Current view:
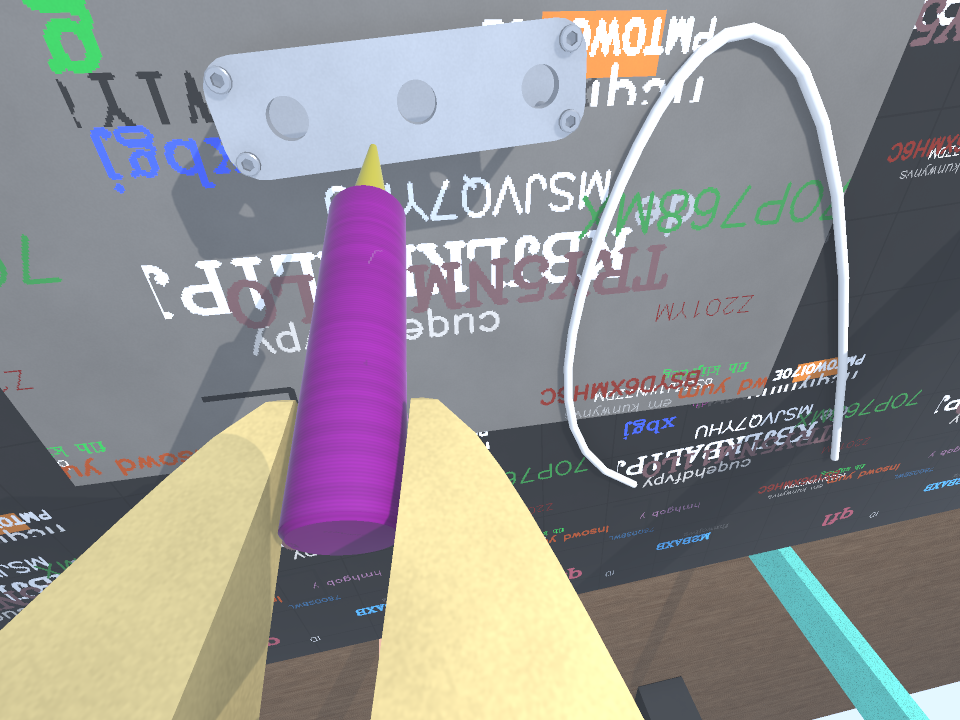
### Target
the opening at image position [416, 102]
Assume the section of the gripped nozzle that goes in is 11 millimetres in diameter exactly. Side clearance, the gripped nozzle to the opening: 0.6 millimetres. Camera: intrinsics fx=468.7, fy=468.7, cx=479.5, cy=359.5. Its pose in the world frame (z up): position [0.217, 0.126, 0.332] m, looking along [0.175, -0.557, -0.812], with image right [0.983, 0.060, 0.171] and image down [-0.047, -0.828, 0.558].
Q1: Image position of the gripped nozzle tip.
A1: x=373, y=147

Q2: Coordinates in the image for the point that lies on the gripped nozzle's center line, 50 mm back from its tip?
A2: x=364, y=260

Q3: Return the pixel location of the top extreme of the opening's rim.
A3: x=415, y=79

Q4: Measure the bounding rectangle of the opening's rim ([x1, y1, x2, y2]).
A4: [396, 79, 436, 124]

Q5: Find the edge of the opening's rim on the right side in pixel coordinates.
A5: x=436, y=102

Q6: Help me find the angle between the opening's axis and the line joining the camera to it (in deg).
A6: 6°

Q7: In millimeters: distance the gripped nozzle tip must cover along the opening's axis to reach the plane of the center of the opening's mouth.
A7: Hard to tell from nearly end-on: roughly 4 to 22 mm. A look from the side would settle it.

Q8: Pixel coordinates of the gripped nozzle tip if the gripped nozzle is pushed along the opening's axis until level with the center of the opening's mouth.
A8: x=373, y=141

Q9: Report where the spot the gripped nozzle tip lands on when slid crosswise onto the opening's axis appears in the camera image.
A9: x=419, y=106

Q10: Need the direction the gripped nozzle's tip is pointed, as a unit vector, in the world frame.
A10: [0.05, 0.32, -0.95]

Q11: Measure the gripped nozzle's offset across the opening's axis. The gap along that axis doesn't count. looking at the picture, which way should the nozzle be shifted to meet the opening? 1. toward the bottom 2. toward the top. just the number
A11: 2

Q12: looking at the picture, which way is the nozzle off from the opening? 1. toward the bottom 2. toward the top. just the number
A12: 1

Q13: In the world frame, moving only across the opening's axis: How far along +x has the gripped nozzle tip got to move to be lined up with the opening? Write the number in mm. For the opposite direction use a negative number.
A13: 13.7

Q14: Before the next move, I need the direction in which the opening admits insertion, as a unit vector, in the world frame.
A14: [0.00, 0.00, -1.00]

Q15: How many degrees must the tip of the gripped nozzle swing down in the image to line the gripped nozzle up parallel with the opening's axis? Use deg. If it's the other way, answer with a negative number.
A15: 19

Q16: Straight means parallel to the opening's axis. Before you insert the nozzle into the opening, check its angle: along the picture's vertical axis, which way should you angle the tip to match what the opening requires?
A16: Down

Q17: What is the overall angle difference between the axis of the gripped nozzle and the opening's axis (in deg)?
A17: 19°
